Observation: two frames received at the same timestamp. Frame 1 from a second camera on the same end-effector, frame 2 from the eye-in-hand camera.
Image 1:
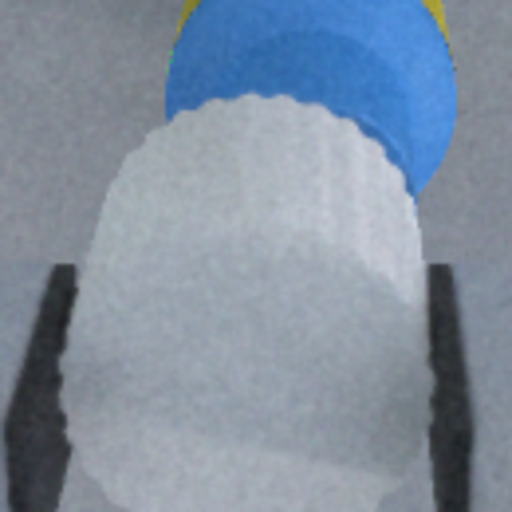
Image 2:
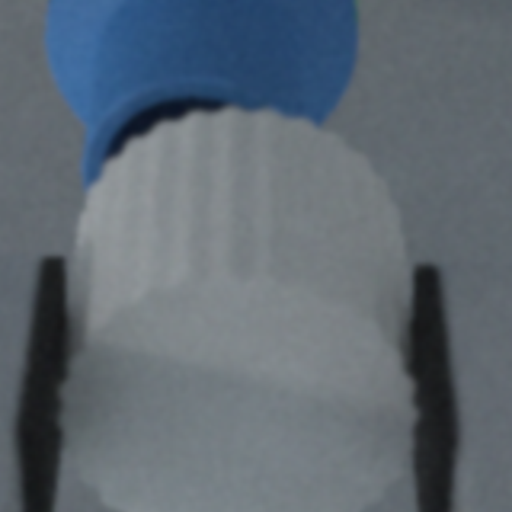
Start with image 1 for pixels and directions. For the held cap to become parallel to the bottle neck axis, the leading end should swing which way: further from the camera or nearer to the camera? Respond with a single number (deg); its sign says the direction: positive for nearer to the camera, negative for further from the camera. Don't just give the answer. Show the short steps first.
If it were straight, the held cap would be seen about 28° from end-on
It's seen about 28° from end-on
Its back end leans 28 - 28 = 0°
Answer: 0
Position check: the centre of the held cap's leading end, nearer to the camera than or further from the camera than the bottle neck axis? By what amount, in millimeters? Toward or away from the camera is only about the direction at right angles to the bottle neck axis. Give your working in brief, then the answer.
Image 1: leading end at (259,242), bottle neck at (308,204)
Image 2: leading end at (239,242), bottle neck at (194,174)
Let g be the gap along the axis, d the offset away from image 1's camera, and s the offset to the right in image 1
s ≈ -3.2 mm
In image 1 it looks 2.6 mm out along the axis: 0.45 g + 0.89 d + 0.03 s = 2.6
In image 2 it looks 4.3 mm out along the axis: 0.58 g - 0.82 d - 0.02 s = 4.3
Solving: g = 6.8 mm, d = -0.4 mm
Answer: 0.4 mm nearer
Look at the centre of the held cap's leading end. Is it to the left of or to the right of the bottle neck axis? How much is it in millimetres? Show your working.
Leading end at (259,242), bottle neck at (308,204)
Gap along the axis ≈ 6.8 mm
Pushed straight on, it lands at (263,195)
Its miss has a component of 44.9 px to the left
Scale that way ≈ 13.98 px/mm
Offset = 44.9 / 13.98 = 3.2 mm
Answer: 3.2 mm left
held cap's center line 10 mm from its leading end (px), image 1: (252,321)
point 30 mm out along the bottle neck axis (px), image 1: (300,463)
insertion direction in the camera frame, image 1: [0.00, -0.25, 0.97]
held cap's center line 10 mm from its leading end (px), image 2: (238,338)
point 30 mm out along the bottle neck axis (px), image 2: (180,476)
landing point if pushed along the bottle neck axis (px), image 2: (240,183)
